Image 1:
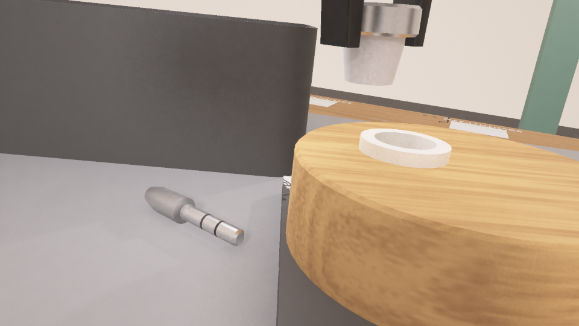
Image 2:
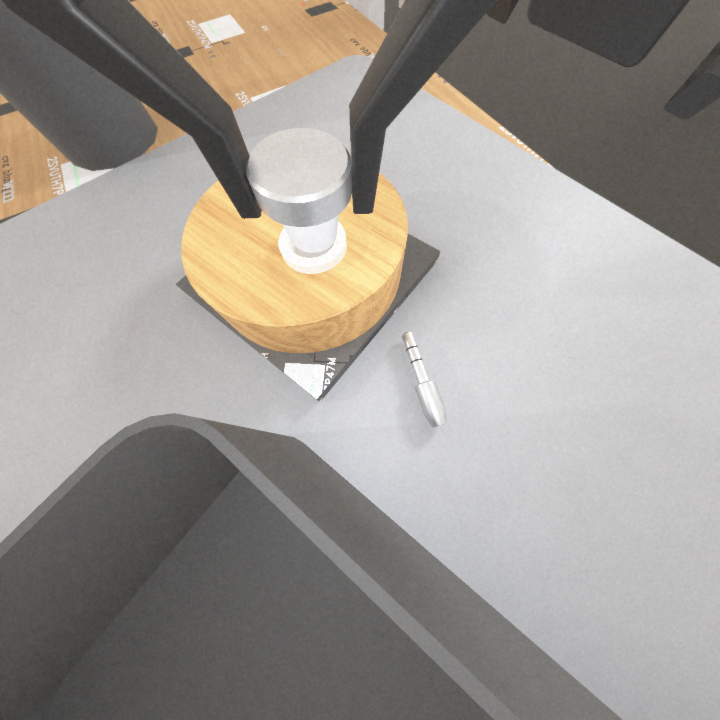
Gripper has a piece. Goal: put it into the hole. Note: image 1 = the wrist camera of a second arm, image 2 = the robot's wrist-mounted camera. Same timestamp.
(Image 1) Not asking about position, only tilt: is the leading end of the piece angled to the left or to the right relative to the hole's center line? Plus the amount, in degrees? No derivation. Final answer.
2° right

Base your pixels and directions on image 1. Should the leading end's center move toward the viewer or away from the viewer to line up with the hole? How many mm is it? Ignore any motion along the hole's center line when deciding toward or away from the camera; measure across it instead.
5.2 mm toward

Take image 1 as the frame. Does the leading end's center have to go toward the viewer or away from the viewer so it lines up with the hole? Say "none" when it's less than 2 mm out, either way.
toward

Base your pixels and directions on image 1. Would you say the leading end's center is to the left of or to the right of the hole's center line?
left

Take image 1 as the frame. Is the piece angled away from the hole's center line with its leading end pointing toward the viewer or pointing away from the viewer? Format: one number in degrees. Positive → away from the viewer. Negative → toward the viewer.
1
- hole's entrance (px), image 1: [405, 140]
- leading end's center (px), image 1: [368, 81]
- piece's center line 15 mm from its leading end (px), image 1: [373, 36]
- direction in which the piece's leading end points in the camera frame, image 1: [-0.06, 0.94, 0.33]
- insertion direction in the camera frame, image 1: [-0.10, 0.94, 0.32]
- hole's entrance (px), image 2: [312, 239]
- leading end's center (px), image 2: [314, 234]
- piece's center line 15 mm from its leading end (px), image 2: [305, 195]
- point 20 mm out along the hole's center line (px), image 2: [300, 197]
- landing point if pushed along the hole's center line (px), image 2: [322, 267]
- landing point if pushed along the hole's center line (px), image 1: [360, 130]

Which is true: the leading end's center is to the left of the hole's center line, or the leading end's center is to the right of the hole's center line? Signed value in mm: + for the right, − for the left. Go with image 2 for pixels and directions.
1.3
